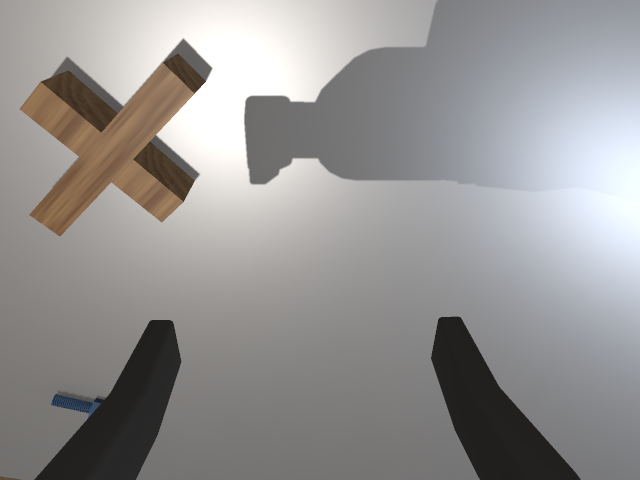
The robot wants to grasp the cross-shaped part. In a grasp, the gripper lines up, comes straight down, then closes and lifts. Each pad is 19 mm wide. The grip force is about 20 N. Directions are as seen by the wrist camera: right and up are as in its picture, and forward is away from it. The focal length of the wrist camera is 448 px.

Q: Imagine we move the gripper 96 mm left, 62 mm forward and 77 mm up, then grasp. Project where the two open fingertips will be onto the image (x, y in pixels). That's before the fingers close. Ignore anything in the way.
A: (14, 145) and (196, 145)

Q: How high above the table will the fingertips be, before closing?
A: 19 mm

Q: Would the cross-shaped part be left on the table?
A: No

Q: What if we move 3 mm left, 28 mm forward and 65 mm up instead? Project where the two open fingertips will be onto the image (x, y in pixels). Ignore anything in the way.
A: (192, 157) and (408, 157)

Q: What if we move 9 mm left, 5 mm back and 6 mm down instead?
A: (142, 366) and (409, 362)

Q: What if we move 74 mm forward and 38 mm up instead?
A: (225, 229) and (396, 228)

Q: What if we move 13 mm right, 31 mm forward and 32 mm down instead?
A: (234, 405) and (446, 401)
